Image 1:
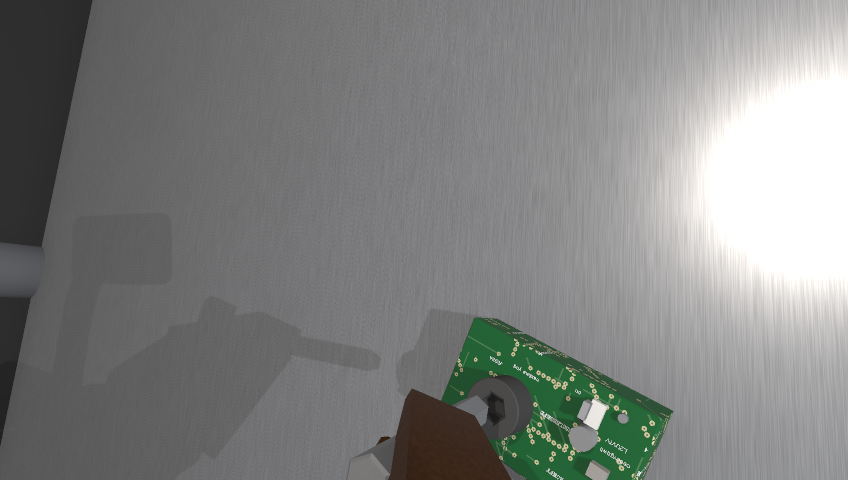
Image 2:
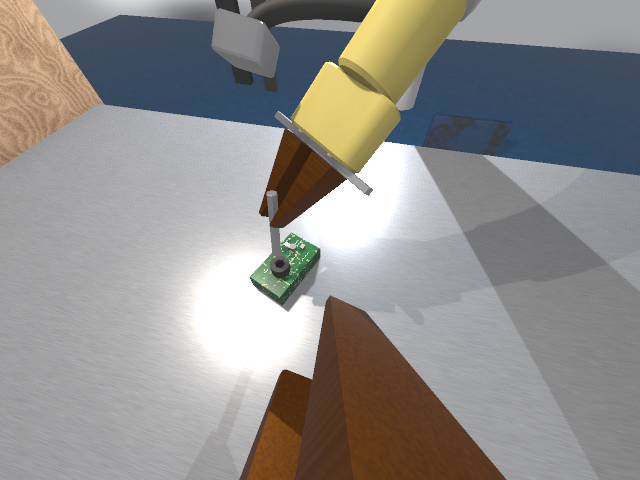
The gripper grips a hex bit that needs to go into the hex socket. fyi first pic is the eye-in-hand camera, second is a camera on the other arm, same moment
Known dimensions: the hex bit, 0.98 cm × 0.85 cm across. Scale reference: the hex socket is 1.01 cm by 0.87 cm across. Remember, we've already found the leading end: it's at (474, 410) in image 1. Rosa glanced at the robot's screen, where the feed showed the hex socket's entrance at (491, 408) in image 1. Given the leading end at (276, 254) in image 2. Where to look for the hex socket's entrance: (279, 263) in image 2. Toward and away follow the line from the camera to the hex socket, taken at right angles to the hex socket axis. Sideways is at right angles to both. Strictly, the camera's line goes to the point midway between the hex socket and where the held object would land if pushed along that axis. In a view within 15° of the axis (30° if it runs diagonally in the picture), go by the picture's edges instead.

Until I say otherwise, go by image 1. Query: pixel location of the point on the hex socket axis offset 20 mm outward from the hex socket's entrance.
(461, 416)
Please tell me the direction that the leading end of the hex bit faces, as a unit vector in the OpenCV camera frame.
[0.38, 0.16, 0.91]
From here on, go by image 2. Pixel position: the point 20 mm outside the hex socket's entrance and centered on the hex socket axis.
(276, 253)
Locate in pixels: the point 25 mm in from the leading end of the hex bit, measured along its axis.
(275, 235)
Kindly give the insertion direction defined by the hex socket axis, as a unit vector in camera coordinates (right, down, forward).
[0.00, 0.58, 0.81]
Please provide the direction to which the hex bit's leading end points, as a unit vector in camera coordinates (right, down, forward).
[-0.06, 0.75, 0.66]
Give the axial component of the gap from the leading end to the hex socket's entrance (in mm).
15
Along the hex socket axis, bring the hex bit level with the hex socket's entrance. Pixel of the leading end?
(278, 261)
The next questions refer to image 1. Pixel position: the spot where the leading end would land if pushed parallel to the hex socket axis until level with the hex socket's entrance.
(496, 404)
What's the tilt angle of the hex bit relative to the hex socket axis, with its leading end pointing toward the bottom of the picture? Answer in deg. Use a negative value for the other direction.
-6
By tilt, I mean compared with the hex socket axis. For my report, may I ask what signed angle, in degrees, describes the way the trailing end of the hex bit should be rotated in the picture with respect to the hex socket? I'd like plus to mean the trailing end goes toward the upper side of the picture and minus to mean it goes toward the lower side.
+6°
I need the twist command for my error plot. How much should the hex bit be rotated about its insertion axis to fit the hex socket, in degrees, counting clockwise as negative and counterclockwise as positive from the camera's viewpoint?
15°
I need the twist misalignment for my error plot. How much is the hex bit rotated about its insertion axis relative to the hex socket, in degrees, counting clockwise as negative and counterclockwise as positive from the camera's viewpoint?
-15°
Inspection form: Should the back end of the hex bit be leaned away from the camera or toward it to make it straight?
The back end should be leaned 12° away from the camera.
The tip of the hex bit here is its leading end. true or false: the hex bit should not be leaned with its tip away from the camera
true
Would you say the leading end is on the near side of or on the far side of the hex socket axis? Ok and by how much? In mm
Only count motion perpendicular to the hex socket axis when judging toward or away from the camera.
2 mm to the near side
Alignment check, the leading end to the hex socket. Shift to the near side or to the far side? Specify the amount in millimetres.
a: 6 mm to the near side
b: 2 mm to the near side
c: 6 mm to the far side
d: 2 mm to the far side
d
